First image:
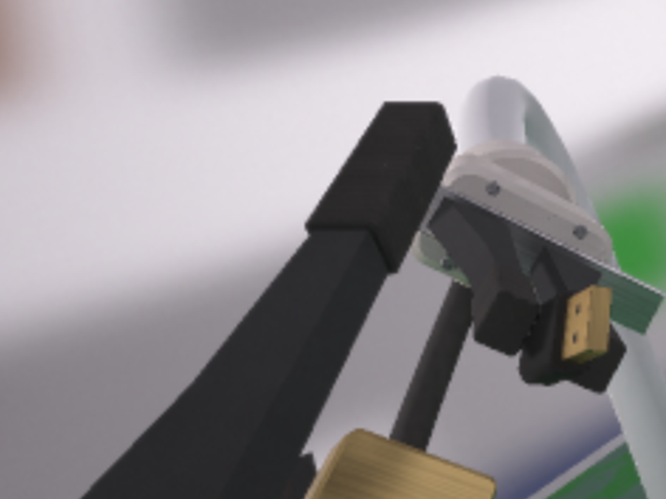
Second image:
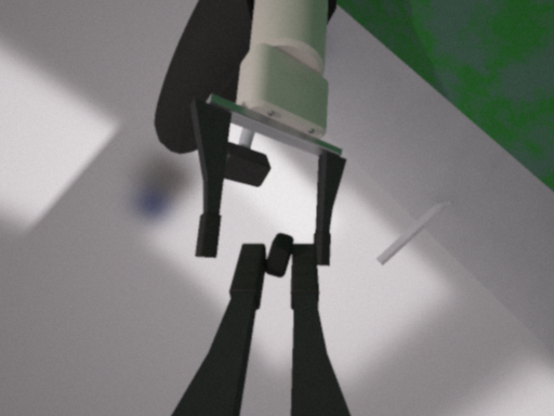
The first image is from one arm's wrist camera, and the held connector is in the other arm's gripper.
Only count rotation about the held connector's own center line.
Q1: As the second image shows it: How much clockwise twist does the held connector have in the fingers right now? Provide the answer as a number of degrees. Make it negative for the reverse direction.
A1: 16
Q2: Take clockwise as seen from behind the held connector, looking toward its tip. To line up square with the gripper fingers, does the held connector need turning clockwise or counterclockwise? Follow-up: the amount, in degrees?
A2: Counterclockwise, 16 deg
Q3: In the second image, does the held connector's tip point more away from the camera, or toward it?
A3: Away
